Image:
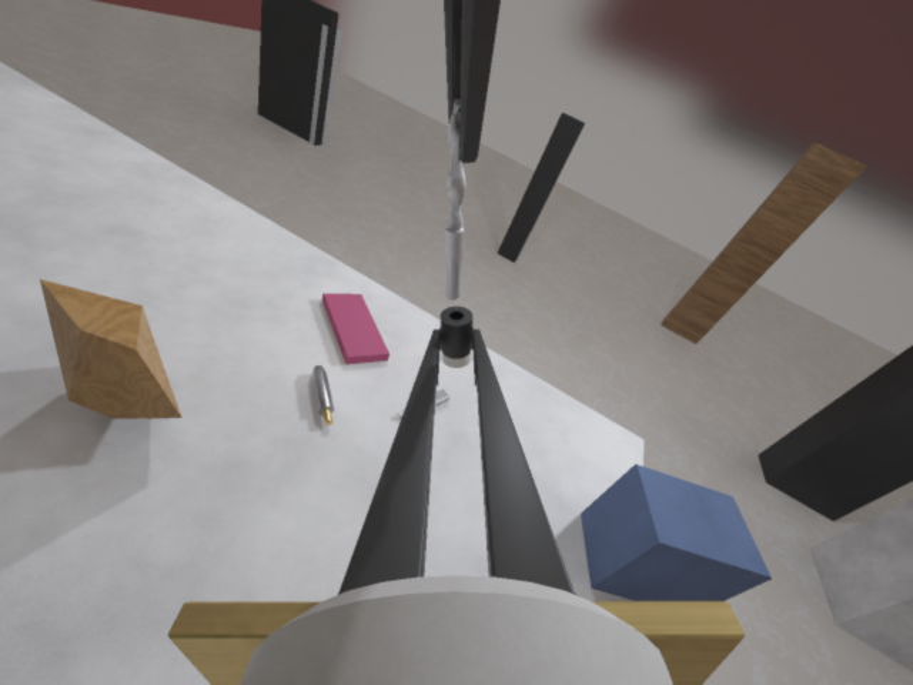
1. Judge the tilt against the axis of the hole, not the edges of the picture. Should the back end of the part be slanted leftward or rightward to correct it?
It should be slanted leftward.
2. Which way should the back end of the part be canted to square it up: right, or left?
It should be canted left.
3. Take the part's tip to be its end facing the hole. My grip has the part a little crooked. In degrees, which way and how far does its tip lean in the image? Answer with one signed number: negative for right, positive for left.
2°
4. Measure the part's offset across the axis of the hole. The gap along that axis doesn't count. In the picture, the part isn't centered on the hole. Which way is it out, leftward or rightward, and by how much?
Leftward, 1.6 mm
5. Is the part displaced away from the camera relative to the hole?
No
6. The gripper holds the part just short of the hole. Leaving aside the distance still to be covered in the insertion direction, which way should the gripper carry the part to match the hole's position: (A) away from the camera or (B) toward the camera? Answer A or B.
A
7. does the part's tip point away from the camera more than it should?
yes
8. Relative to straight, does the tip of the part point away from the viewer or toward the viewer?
away
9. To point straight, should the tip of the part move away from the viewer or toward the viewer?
toward
